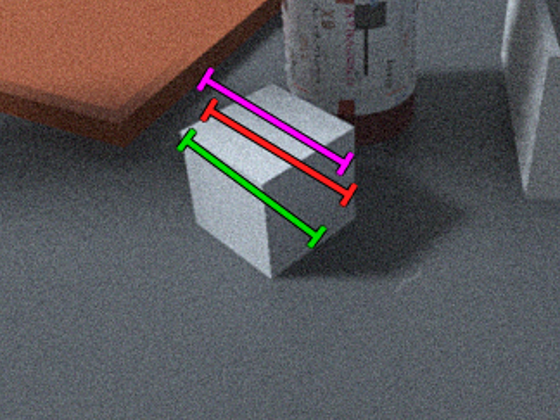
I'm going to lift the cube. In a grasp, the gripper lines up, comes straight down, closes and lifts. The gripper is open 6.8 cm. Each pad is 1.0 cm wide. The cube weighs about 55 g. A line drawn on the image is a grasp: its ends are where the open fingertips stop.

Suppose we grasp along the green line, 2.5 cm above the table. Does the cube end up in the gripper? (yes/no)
yes
